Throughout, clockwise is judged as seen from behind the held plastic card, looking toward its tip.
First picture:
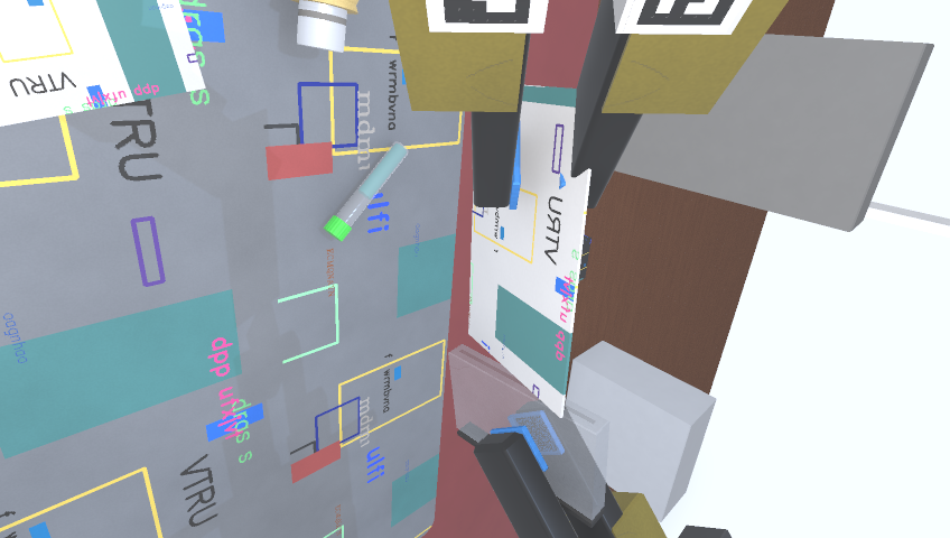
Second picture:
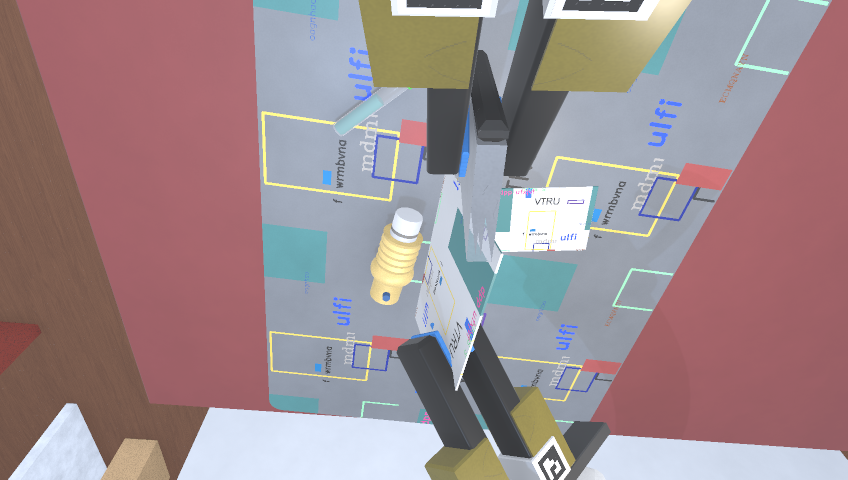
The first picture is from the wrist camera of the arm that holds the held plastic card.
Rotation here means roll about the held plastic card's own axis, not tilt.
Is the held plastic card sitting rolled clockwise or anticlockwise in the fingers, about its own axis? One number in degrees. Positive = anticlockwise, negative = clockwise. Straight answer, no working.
30

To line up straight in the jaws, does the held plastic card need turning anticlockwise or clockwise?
clockwise
